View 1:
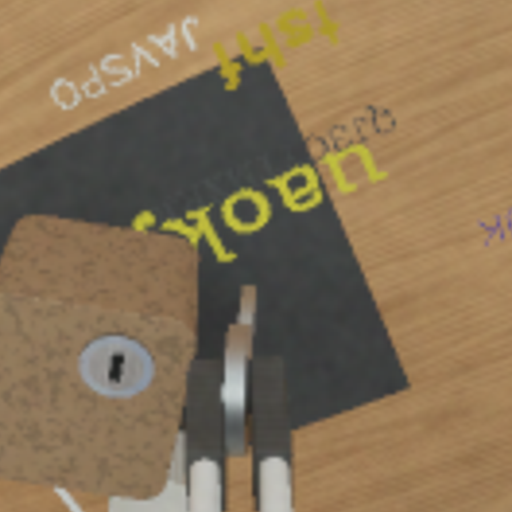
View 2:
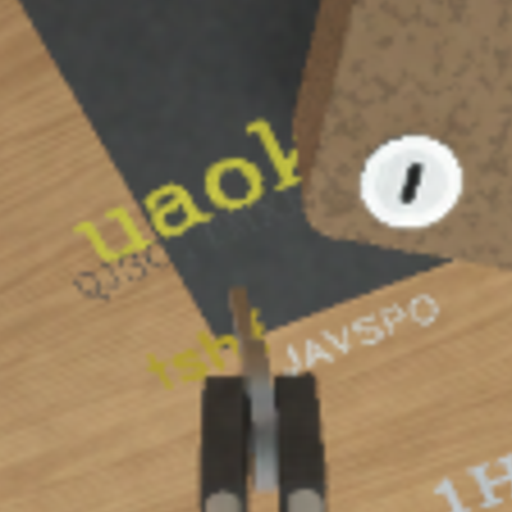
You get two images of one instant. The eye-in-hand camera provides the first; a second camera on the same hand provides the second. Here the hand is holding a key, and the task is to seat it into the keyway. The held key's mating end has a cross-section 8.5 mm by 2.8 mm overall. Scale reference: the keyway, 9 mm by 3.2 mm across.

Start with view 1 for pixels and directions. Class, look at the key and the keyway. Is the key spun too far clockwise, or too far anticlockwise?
anticlockwise
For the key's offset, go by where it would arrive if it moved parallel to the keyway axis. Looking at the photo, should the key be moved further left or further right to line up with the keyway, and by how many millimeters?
Further left, 31.9 mm
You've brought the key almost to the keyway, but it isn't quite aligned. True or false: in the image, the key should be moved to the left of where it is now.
True
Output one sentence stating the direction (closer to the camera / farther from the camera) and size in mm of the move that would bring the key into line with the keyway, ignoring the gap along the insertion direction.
Move it 26.8 mm farther from the camera.
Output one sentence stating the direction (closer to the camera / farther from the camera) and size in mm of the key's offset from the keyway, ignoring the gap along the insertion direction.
The key is 26.8 mm closer to the camera.
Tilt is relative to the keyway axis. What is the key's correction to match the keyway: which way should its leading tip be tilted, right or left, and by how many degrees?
Left, 5 degrees
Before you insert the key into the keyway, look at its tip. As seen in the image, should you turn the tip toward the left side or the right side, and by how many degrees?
The left side, 5 degrees
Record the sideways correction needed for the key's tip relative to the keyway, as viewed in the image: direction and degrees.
Left, 5°
